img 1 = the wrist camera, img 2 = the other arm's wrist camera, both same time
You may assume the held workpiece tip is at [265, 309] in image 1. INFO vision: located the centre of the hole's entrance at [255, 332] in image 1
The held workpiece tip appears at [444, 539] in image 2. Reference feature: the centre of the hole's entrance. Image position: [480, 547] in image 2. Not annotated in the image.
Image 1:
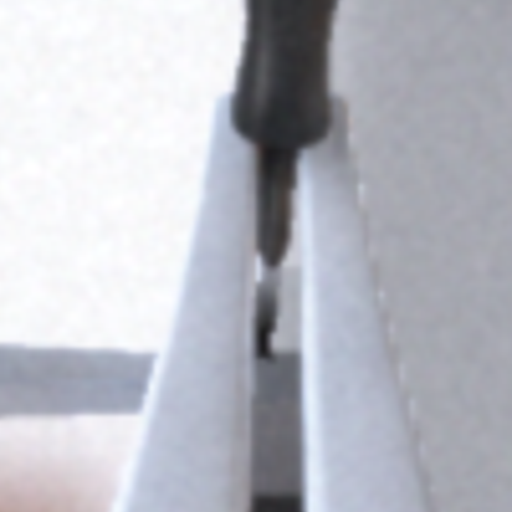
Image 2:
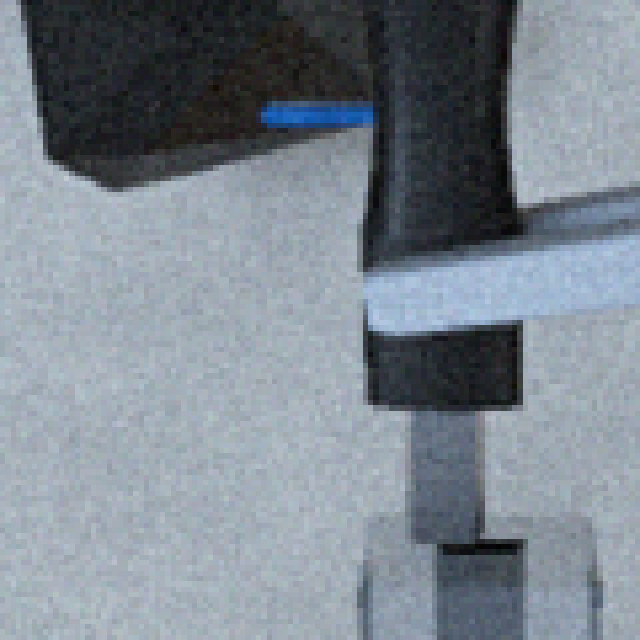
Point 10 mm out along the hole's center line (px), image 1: [259, 251]
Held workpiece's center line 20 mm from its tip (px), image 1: [278, 142]
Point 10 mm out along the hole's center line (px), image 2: [480, 421]
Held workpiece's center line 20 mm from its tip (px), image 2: [442, 279]
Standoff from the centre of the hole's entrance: 0.2 mm
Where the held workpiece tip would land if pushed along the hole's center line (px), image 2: [444, 541]
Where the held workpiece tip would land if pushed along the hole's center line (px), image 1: [265, 311]
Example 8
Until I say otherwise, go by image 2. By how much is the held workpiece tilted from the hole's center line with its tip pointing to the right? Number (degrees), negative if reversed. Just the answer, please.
0
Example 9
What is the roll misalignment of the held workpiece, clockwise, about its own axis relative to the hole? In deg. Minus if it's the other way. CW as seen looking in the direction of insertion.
3
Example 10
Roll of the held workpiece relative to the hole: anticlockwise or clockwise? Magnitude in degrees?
3° clockwise
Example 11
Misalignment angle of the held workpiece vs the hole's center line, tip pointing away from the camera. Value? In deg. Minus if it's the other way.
-1
